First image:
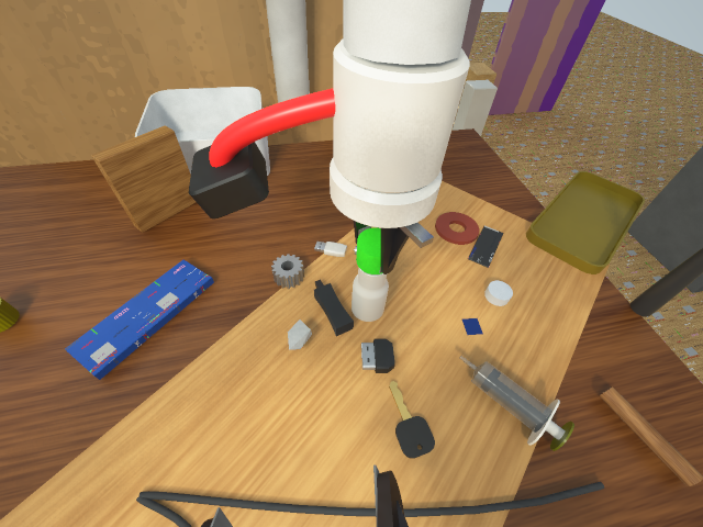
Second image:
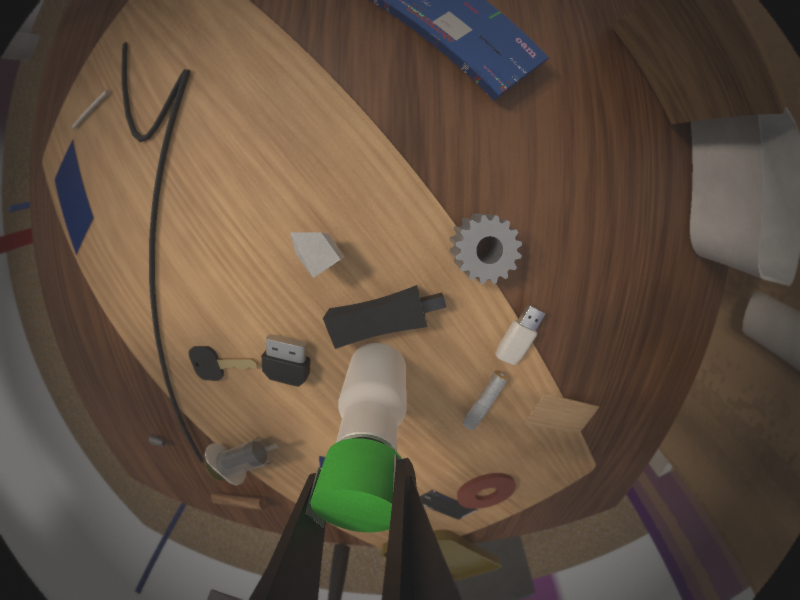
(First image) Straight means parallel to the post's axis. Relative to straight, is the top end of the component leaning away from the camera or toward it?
It leans 3 degrees toward the camera.
